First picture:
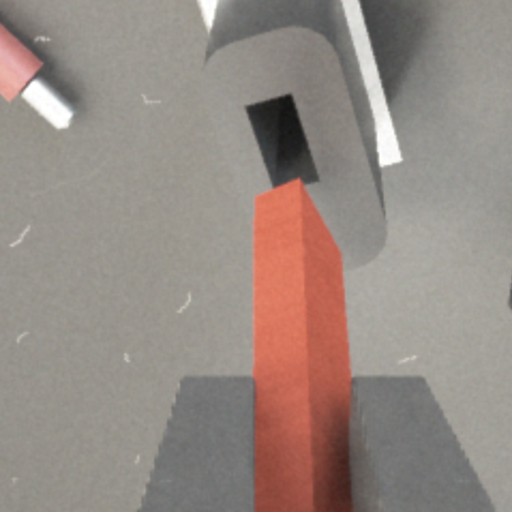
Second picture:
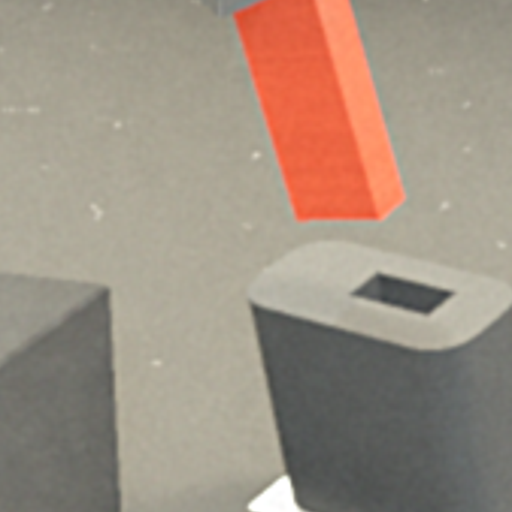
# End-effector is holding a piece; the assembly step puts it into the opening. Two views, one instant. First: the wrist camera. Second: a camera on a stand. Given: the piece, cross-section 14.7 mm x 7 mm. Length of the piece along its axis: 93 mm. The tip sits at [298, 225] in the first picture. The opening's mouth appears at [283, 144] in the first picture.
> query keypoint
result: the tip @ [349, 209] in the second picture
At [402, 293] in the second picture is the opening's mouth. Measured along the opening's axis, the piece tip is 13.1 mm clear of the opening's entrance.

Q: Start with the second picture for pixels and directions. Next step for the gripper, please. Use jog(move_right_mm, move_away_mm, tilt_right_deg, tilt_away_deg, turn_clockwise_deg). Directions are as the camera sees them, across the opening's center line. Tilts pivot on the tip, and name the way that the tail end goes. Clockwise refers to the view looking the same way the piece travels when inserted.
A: jog(5.4, -4.2, 6, -6, 8)
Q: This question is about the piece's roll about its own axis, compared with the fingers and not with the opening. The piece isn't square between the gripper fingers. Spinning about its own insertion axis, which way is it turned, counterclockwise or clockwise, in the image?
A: counterclockwise
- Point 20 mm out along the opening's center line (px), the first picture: [280, 209]
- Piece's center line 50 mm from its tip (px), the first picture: [309, 500]
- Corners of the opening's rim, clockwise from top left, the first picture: [244, 106], [291, 92], [320, 181], [274, 193]
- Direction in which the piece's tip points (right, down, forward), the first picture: [0.00, -0.70, 0.71]
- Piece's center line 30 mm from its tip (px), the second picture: [293, 20]
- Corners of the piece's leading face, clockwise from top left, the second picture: [296, 220], [321, 199], [403, 198], [379, 220]
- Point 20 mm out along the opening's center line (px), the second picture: [381, 174]
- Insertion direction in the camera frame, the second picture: [0.14, 0.84, 0.52]
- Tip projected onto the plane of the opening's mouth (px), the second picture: [363, 285]
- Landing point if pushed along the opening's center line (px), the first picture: [299, 182]
